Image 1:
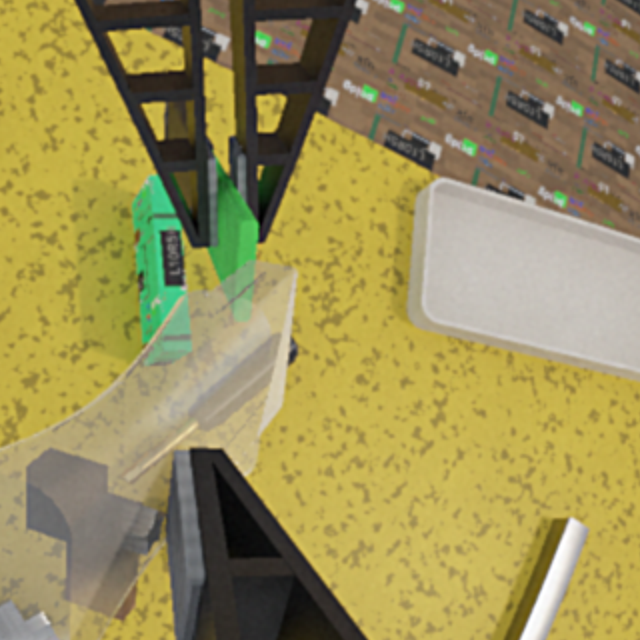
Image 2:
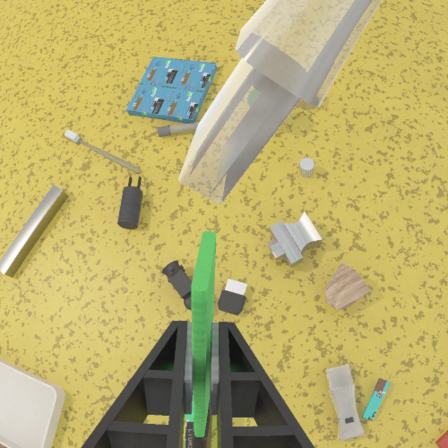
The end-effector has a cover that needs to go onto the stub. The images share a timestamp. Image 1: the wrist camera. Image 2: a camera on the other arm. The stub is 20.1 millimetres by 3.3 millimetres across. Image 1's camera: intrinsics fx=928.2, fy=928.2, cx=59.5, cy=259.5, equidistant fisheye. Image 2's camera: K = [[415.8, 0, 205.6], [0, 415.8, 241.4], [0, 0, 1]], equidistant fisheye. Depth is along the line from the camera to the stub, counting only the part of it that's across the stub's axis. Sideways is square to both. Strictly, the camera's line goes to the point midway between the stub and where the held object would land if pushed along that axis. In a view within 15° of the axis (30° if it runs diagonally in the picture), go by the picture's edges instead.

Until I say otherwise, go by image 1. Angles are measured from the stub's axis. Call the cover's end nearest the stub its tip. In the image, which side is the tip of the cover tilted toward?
Right

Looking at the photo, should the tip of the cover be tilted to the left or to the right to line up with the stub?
To the left.

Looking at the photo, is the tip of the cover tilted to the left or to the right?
To the right.

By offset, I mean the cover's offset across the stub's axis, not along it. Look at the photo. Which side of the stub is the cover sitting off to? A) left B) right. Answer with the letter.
A

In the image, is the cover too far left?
Yes

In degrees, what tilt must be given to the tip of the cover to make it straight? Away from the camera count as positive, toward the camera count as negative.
-16°

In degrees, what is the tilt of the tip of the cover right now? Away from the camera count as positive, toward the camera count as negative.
+16°

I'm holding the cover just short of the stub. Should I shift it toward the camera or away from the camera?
I should shift it toward the camera.

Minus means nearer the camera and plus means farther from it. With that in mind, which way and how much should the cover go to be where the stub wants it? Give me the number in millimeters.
-2.5 mm
